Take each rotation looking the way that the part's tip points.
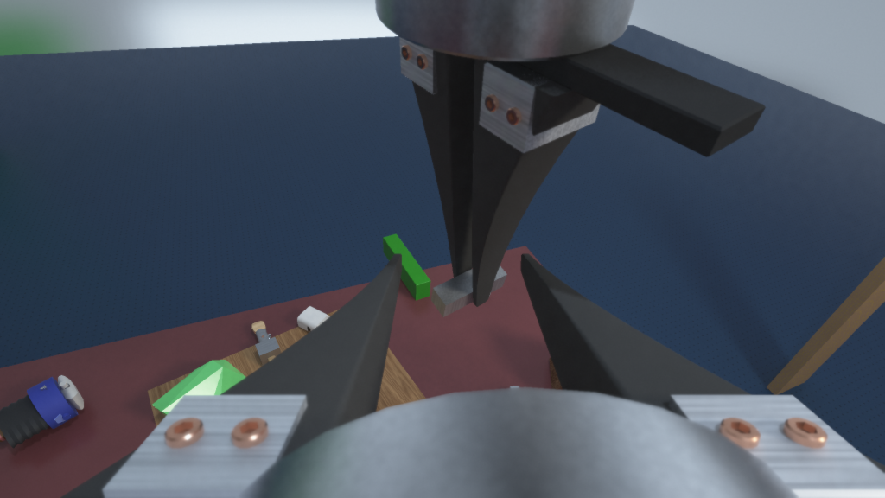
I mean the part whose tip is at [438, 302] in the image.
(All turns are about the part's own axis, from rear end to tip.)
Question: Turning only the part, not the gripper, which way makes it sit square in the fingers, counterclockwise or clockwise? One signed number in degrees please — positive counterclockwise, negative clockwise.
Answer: -9
